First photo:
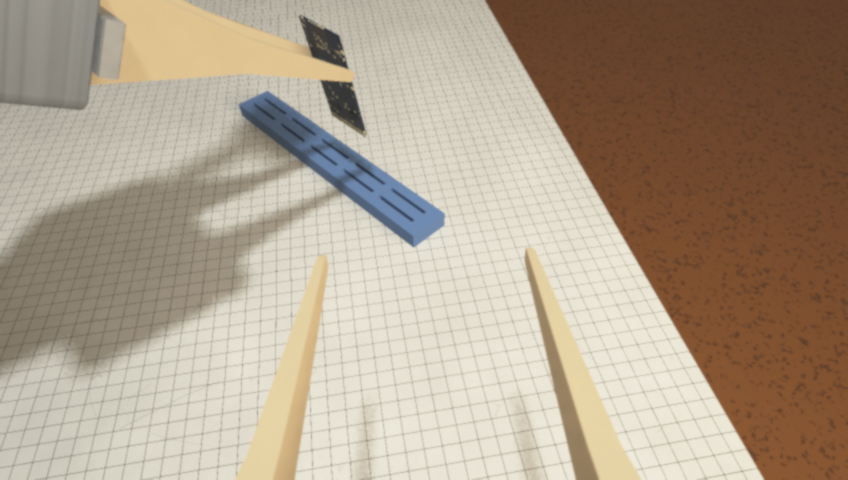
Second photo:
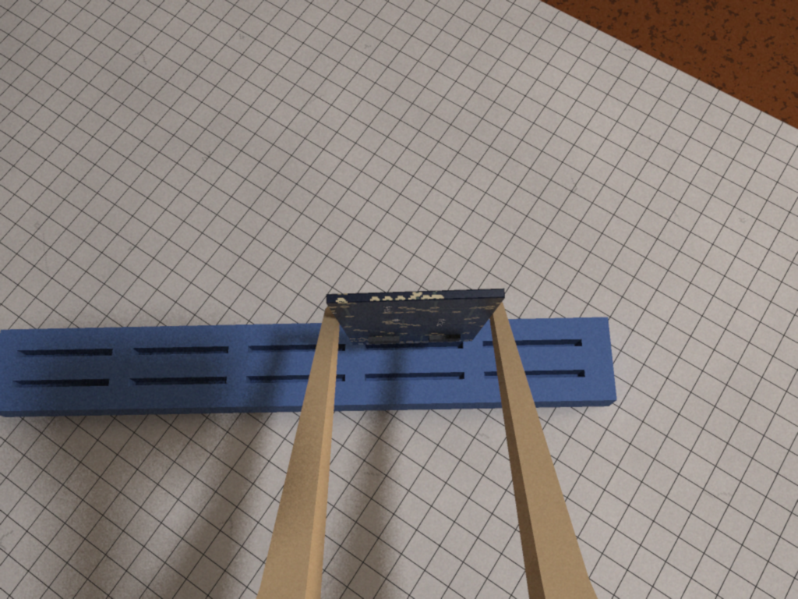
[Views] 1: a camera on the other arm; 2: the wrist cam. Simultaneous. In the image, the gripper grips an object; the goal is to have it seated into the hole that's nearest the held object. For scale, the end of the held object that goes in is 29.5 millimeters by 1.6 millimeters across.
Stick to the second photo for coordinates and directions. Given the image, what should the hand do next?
Swing the object's back end 9° up in the image, pivoting on its leading end. Then slide it straight in.
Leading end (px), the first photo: (349, 125)
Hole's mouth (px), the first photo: (357, 180)
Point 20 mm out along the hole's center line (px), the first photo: (353, 155)
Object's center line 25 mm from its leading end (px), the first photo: (338, 90)
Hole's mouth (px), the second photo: (414, 376)
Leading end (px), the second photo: (412, 340)
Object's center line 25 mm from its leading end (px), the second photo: (413, 326)
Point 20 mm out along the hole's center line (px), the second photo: (413, 360)
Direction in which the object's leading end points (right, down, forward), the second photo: [0.01, 0.17, 0.99]
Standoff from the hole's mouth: 41.4 mm
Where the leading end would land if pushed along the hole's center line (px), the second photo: (414, 377)
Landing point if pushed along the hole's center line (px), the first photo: (357, 180)
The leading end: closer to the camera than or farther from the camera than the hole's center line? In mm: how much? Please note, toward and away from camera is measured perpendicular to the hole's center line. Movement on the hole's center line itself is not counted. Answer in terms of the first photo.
0.0 mm
